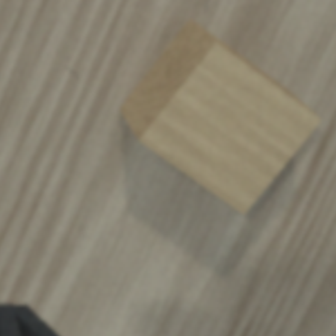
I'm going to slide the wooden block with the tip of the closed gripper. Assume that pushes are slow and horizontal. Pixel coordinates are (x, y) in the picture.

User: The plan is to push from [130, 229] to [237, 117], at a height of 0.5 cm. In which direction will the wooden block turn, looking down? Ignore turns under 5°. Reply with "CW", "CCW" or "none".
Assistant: CCW
